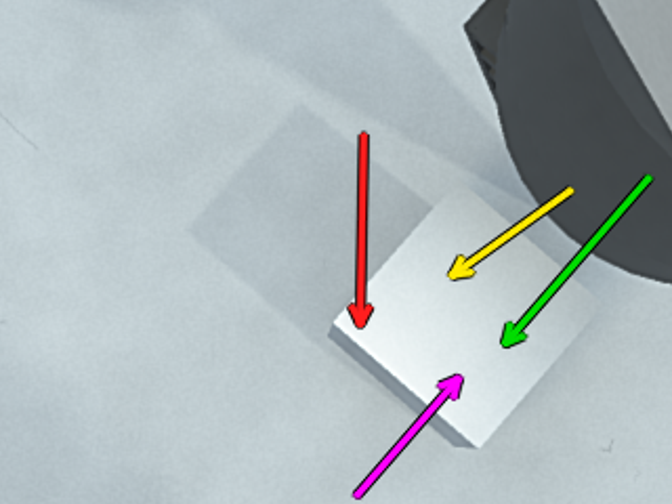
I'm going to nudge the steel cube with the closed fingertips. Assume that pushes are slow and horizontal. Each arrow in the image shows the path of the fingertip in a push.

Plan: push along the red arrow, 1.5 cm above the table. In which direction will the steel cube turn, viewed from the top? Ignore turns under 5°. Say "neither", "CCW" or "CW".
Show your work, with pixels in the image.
The push goes from (363, 135) to (360, 324).
In the image, it goes mostly down.
The center of mass is at (456, 321).
The push's line passes left of the center of mass.
Pushing down, left of the center of mass, turns it counterclockwise.
Answer: CCW
